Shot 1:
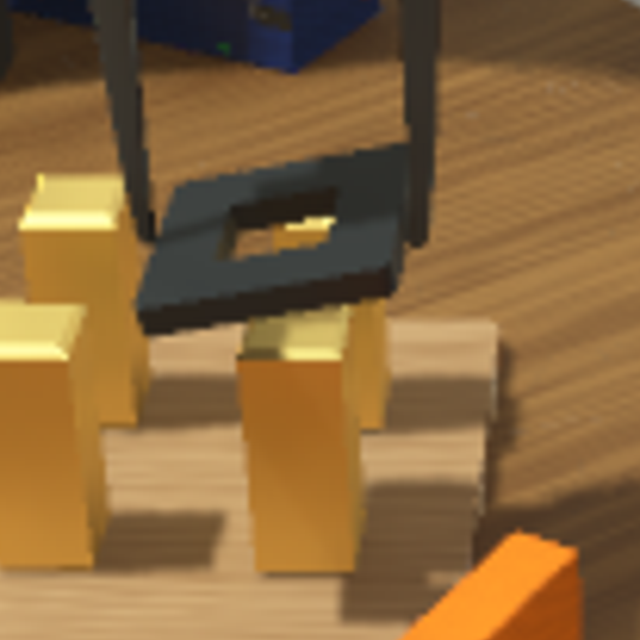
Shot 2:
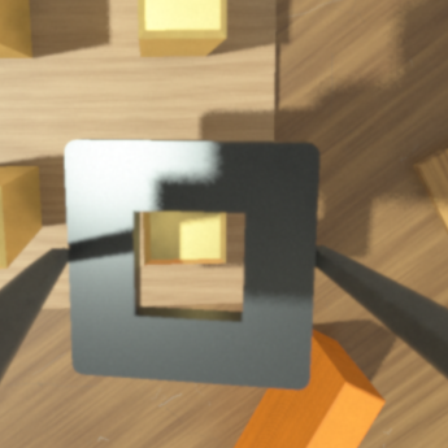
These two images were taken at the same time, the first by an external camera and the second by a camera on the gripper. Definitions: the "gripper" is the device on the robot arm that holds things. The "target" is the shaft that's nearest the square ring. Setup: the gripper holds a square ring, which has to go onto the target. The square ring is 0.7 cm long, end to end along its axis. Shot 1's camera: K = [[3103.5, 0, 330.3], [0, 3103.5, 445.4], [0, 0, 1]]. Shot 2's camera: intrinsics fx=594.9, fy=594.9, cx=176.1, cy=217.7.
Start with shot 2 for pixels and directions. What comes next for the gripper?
Tilt the square ring's back end 12° to the right, pivoting on its leading end. Move the square ring 4 mm toward the top of the picture. Then slide it straight on.

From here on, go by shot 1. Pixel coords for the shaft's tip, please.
(294, 325)

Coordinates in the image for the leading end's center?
(286, 252)

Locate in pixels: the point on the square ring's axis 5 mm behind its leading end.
(280, 232)

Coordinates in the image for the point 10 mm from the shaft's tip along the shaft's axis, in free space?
(291, 286)

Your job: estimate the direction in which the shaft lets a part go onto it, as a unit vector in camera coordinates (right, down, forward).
[0.06, 0.84, 0.54]

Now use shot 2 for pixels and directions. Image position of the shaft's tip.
(185, 225)

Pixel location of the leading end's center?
(191, 258)

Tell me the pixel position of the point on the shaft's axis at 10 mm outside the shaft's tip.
(187, 232)

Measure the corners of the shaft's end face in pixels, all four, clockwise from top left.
(149, 191), (219, 189), (219, 258), (151, 259)

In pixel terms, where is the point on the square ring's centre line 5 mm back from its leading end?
(189, 263)

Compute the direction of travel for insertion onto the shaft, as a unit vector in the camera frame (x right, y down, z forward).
[-0.05, -0.18, 0.98]

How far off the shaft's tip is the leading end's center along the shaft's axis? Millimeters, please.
21 mm

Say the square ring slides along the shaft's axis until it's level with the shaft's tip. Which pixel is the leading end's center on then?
(186, 239)

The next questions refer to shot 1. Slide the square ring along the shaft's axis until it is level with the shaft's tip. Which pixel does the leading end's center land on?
(292, 334)
